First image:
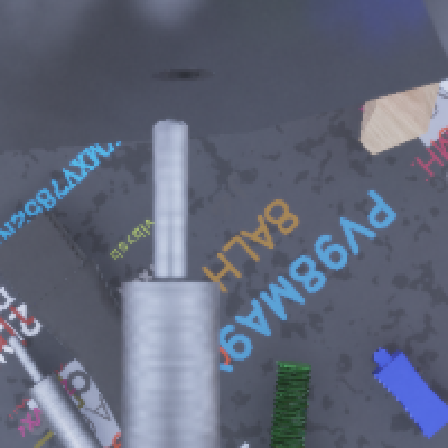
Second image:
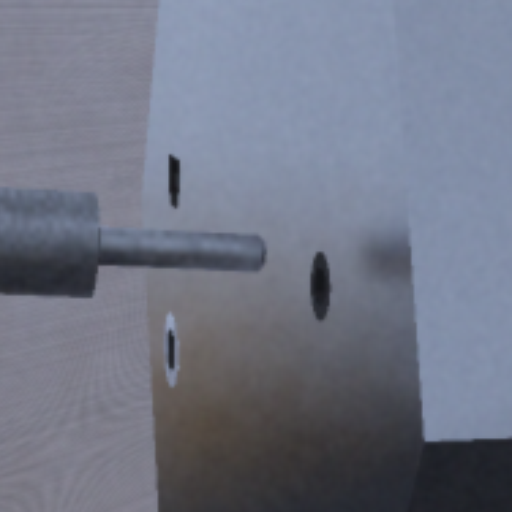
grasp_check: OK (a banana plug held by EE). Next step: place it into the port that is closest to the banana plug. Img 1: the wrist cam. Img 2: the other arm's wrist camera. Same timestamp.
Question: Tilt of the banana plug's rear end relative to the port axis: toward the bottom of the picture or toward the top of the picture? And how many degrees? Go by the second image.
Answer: Up, 3°

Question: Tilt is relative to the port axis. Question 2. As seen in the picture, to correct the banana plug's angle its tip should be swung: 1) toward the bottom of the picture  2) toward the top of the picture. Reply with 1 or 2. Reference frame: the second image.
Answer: 2

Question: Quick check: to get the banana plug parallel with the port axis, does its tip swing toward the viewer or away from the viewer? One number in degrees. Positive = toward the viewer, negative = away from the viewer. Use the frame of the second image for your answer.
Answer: -1

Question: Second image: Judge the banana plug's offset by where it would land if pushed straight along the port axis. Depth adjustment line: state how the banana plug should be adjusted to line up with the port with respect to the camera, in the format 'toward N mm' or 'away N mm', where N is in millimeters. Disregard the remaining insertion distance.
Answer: toward 1.0 mm

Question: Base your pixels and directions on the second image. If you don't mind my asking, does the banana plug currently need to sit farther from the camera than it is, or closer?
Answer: closer

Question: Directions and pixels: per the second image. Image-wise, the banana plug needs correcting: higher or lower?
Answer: Lower

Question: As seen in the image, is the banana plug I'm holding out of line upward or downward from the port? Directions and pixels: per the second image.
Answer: upward
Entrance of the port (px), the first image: (182, 74)
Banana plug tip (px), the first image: (170, 122)
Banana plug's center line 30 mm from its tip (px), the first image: (170, 391)
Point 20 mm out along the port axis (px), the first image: (188, 246)
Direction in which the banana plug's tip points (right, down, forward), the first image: [0.00, -1.00, 0.07]
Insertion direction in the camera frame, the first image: [-0.03, -1.00, 0.02]
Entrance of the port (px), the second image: (320, 286)
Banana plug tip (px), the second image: (263, 253)
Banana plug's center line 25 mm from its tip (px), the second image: (23, 242)
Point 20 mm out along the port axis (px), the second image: (133, 288)
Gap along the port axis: 6.0 mm
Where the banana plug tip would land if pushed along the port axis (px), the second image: (317, 253)
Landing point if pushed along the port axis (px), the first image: (169, 69)

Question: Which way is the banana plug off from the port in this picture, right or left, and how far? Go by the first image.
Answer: Left, 1.6 mm

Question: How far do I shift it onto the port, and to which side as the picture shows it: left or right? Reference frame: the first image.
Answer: 1.6 mm to the right
